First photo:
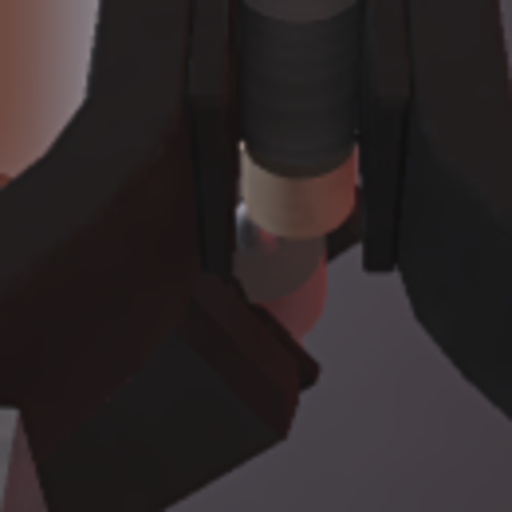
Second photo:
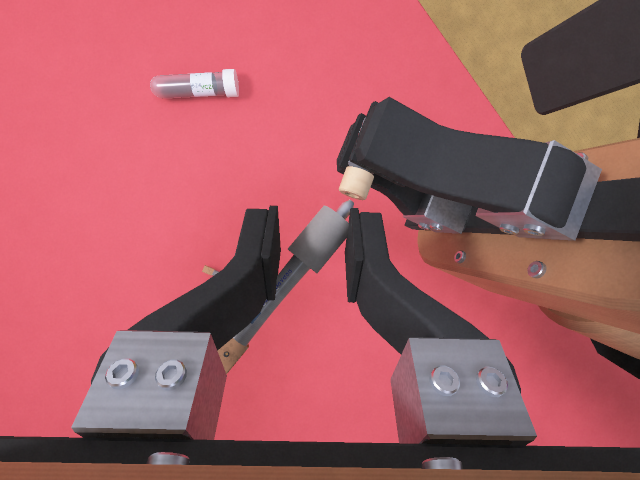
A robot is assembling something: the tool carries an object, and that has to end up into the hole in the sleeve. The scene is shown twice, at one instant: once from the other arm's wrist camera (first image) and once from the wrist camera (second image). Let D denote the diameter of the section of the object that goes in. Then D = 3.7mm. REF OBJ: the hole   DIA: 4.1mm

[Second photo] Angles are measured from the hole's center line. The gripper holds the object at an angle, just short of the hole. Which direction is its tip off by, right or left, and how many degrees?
Right, 20 degrees
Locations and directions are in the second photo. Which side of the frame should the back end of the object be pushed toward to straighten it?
Right
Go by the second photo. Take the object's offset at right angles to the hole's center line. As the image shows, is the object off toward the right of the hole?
Yes
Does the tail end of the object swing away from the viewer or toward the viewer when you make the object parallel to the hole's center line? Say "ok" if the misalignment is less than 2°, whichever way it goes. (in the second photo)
Away
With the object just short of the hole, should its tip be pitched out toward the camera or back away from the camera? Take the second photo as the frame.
Out toward the camera
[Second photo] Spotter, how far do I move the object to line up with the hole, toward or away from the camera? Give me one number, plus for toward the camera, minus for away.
-3.3 mm
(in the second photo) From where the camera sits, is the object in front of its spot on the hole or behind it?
in front
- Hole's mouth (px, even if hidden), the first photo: (299, 197)
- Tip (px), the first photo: (255, 212)
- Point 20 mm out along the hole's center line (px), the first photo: (298, 344)
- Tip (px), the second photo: (351, 201)
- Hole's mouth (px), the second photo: (351, 195)
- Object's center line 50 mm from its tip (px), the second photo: (235, 341)
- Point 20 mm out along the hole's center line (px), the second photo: (328, 259)
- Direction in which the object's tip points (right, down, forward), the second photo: [0.64, -0.77, 0.09]
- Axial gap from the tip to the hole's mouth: 2.3 mm
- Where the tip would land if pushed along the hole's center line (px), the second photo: (354, 194)
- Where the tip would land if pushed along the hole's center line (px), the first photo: (255, 193)
